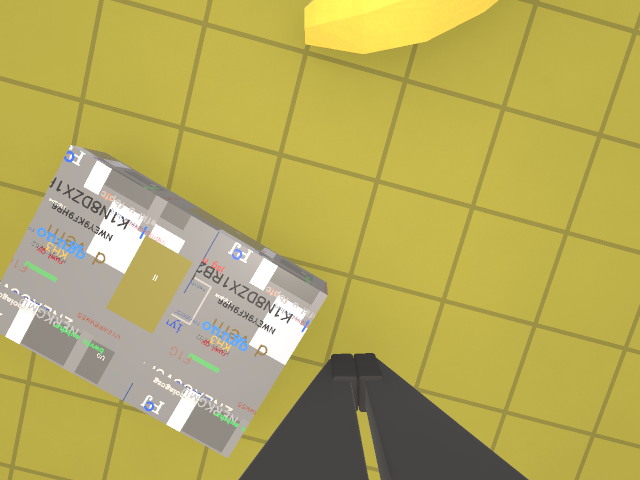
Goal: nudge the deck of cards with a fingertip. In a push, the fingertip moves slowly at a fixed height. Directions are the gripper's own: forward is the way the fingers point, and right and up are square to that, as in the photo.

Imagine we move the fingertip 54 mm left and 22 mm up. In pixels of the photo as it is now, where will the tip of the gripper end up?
[190, 307]

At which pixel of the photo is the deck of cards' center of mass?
[165, 301]

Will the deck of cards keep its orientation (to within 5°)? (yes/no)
yes

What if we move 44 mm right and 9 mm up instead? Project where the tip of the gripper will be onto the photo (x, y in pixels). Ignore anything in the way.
[484, 340]
